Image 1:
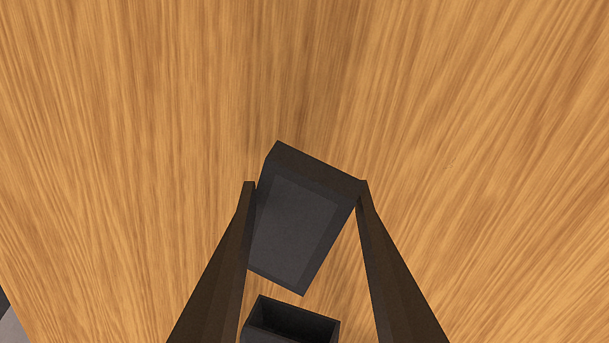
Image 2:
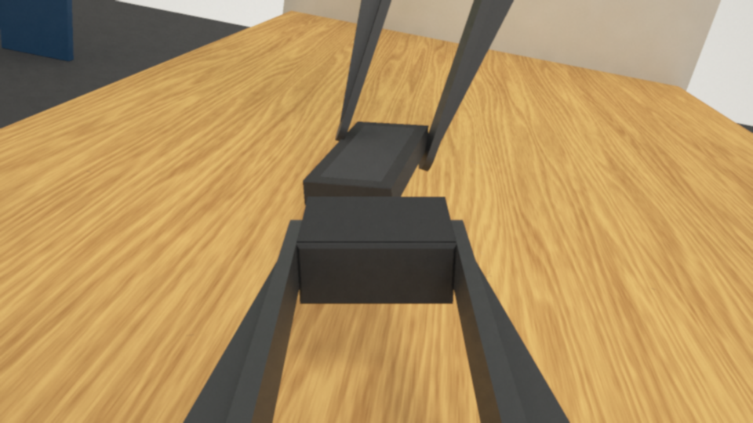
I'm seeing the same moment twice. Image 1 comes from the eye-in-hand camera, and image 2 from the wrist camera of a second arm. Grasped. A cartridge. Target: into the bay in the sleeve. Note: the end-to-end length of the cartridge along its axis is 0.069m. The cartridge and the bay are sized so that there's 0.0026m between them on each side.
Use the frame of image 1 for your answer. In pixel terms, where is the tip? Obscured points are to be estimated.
(273, 271)
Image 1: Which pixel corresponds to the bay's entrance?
(292, 323)
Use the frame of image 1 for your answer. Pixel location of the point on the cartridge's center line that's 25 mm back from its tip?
(285, 240)
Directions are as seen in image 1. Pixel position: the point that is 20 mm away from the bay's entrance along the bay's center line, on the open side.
(292, 300)
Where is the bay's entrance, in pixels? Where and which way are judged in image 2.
(376, 223)
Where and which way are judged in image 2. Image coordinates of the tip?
(346, 197)
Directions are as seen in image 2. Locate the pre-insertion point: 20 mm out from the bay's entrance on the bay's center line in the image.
(376, 196)
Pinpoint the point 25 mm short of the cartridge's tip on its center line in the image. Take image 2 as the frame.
(365, 170)
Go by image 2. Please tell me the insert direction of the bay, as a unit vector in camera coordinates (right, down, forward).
[0.00, 0.43, -0.90]
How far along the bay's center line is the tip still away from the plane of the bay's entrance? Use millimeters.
30 mm
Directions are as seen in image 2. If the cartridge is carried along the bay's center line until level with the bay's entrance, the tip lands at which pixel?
(342, 237)
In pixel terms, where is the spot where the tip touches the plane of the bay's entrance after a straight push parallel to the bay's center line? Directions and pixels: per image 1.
(275, 307)
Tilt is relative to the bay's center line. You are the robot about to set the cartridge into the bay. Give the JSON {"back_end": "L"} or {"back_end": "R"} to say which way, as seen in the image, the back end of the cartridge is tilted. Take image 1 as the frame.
{"back_end": "R"}
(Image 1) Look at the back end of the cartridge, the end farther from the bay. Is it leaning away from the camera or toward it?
Toward it
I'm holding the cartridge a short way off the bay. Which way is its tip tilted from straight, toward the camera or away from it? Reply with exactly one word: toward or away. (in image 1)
away
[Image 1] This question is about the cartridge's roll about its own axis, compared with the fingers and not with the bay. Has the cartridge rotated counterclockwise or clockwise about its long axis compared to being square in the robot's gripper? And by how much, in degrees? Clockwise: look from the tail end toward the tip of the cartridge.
23 deg clockwise
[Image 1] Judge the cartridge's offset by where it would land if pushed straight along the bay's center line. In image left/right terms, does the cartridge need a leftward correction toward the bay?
No
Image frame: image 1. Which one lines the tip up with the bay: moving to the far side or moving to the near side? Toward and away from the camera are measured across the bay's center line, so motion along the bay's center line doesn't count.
Near side
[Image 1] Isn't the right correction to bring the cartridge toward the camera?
Yes
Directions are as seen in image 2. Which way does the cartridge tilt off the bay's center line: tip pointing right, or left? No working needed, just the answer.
Left
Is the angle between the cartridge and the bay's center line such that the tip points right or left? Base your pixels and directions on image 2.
Left
